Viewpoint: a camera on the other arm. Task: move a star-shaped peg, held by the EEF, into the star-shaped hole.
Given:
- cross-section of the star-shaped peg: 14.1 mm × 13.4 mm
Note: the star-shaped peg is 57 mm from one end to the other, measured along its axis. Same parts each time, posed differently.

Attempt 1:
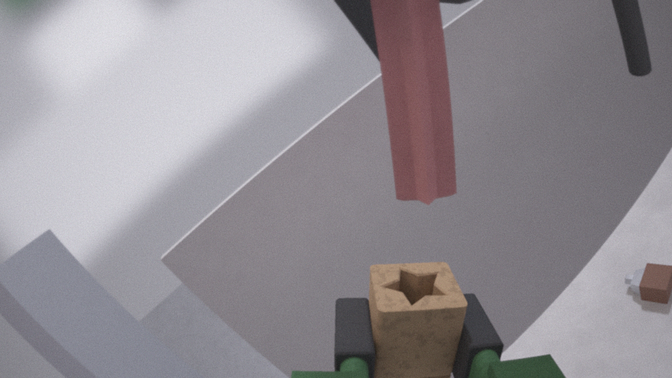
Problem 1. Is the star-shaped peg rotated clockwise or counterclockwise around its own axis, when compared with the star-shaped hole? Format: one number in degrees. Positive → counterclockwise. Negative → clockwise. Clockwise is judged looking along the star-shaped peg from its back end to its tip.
+10
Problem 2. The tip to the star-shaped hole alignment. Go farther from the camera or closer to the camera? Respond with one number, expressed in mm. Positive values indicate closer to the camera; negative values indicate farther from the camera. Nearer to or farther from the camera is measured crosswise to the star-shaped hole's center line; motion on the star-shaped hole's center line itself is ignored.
-3.4
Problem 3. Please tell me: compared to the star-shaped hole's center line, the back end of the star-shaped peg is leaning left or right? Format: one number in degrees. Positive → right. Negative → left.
-8
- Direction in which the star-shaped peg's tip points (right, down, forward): [0.15, 0.92, 0.37]

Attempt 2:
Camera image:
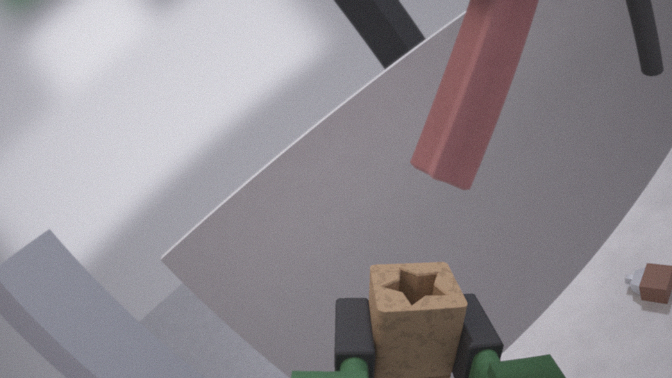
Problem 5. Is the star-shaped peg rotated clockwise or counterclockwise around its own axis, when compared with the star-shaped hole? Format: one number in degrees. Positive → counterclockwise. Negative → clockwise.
-16
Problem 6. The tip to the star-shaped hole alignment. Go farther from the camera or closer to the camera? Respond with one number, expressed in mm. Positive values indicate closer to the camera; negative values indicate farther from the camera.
-10.5
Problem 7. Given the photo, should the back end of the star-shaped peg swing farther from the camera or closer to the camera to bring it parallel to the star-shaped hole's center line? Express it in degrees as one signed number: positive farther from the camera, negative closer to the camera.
-11
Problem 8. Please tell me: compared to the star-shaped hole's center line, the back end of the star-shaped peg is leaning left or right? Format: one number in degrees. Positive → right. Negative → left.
+18
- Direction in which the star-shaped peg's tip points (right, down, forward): [-0.33, 0.91, 0.26]

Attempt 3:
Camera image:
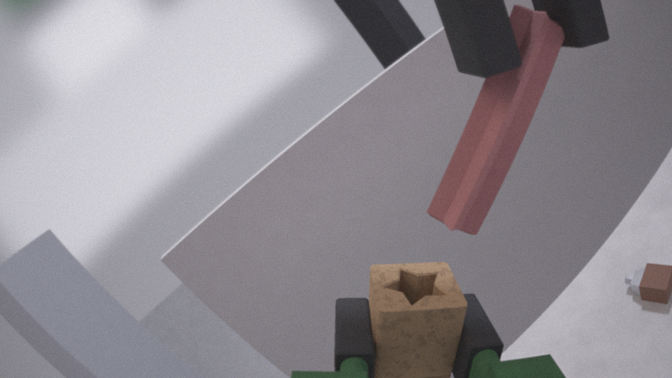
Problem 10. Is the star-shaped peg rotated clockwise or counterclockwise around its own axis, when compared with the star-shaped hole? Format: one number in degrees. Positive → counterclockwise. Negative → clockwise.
0
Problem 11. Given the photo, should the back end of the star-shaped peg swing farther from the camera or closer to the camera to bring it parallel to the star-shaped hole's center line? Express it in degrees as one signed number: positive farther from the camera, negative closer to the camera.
-7
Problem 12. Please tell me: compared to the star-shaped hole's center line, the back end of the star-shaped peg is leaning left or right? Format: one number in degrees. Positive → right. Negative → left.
+20
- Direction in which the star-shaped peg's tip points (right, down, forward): [-0.34, 0.88, 0.34]

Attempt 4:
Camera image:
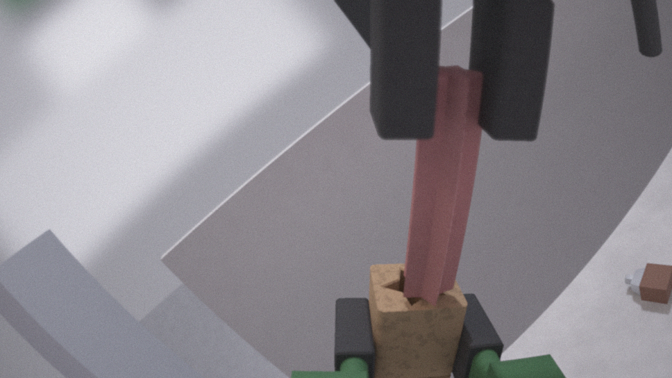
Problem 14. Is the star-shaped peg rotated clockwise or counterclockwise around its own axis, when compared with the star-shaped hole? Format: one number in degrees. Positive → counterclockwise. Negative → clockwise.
+26
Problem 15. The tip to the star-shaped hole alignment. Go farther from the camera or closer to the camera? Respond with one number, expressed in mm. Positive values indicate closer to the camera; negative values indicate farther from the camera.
-3.5
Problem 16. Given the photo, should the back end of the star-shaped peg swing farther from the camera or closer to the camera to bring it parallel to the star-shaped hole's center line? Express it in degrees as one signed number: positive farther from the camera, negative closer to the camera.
+8
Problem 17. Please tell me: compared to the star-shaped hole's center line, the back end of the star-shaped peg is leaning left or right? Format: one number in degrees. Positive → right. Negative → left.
+2
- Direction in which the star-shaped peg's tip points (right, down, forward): [0.02, 0.87, 0.50]

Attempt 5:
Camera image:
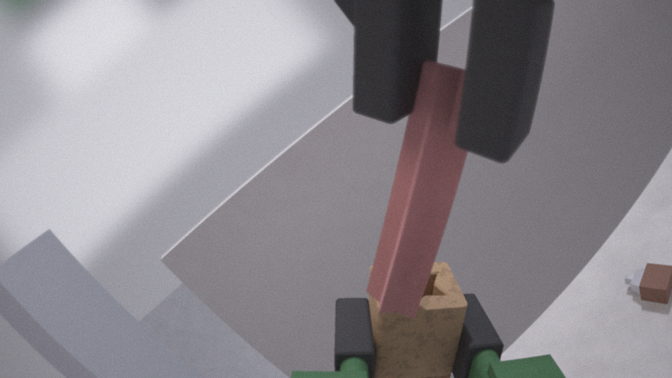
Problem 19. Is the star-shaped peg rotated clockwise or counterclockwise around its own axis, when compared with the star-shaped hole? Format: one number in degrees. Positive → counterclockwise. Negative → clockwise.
-21
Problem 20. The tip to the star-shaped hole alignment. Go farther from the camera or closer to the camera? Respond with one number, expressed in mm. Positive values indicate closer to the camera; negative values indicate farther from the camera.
-12.2
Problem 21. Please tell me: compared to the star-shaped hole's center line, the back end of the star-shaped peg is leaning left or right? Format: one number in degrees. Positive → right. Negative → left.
+10
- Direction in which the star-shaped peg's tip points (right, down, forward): [-0.17, 0.91, 0.39]

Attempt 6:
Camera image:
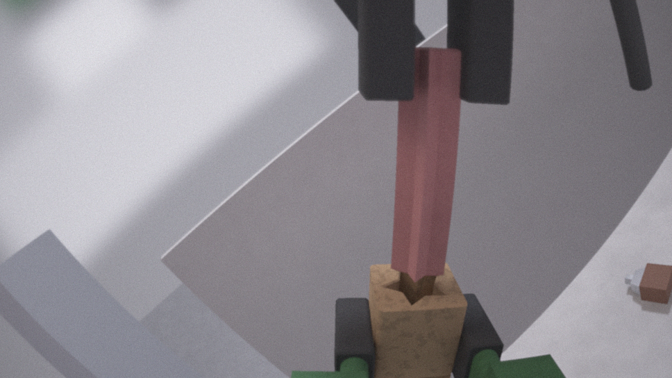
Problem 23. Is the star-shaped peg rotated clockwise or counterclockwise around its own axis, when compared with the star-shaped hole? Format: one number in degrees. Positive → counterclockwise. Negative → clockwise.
0
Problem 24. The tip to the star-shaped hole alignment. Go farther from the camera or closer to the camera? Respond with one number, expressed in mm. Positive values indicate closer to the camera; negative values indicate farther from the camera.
0.0
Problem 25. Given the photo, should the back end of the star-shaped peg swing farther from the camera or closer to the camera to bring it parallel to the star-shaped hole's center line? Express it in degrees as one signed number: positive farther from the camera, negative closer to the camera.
0
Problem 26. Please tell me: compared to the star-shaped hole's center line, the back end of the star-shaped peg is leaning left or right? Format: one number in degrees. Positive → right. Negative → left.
0
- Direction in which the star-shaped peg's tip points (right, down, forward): [0.01, 0.93, 0.37]

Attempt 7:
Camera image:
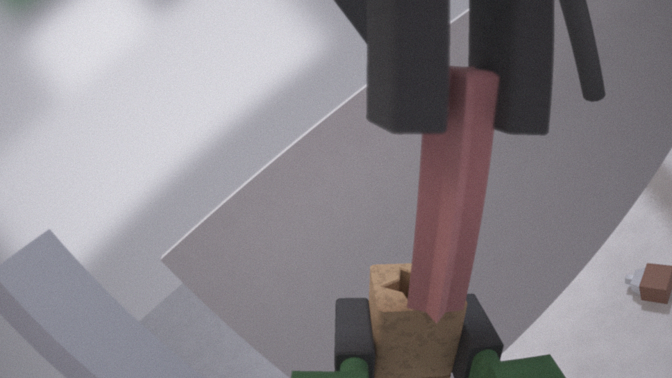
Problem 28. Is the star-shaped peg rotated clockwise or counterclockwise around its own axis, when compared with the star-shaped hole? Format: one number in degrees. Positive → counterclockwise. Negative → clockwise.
+8
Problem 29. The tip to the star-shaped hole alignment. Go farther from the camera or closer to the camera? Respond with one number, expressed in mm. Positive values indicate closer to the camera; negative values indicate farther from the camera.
-10.2
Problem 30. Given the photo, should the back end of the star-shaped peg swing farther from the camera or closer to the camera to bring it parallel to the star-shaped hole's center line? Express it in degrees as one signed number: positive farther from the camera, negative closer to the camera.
+4
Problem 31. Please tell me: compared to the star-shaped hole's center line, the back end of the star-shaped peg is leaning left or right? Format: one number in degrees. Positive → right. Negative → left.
+1
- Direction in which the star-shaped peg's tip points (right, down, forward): [0.02, 0.90, 0.44]

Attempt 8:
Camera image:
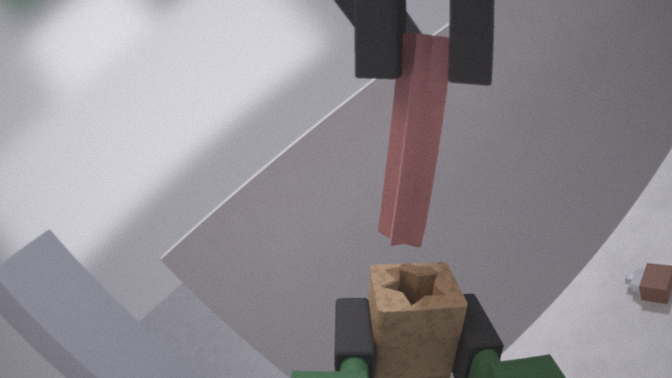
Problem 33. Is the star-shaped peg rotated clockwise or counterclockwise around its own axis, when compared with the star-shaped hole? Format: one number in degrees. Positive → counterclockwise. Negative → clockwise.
-19
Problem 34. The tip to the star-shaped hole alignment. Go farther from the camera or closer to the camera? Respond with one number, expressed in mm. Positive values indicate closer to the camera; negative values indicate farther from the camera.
+10.8
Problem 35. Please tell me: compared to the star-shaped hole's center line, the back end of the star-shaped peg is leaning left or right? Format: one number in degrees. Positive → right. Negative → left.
+5
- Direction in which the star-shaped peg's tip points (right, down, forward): [-0.07, 0.92, 0.38]
